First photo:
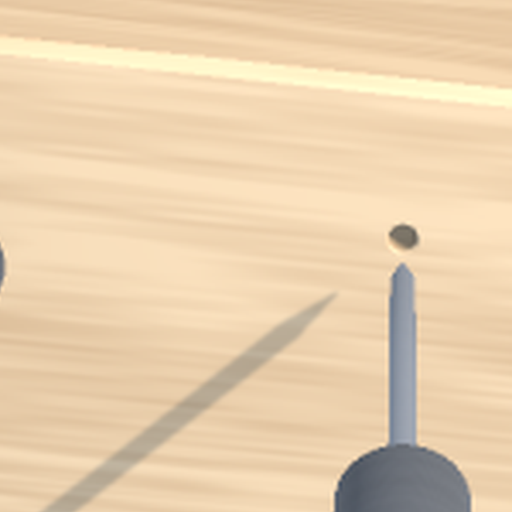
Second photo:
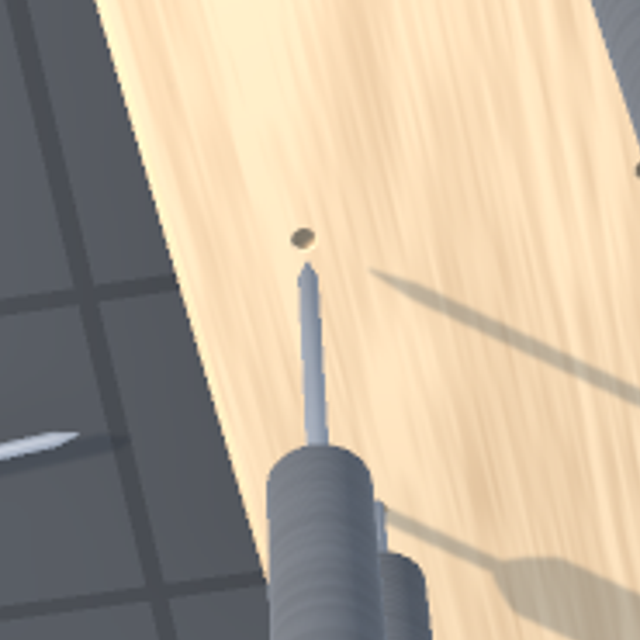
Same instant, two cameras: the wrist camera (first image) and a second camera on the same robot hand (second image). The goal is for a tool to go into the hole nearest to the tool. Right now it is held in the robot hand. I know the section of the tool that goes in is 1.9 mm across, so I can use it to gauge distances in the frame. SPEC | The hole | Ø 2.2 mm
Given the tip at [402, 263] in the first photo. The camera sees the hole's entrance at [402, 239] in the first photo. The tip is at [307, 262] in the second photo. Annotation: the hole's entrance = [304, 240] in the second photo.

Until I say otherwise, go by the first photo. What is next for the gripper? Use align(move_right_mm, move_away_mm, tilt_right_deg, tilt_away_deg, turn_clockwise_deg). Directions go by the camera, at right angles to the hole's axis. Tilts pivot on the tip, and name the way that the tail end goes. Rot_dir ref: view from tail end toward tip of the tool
align(0.0, -0.1, 0, 0, 0)
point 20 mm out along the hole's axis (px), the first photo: [402, 367]
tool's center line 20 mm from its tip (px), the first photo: [402, 397]
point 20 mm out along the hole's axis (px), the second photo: [311, 364]
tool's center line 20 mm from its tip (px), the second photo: [314, 390]
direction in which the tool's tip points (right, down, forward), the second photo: [-0.01, -0.43, 0.90]
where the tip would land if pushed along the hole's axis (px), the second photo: [305, 239]
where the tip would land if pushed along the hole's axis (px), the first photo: [402, 241]

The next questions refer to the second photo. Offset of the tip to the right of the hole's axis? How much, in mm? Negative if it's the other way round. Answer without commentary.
0.1

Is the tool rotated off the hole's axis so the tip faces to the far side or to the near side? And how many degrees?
0°
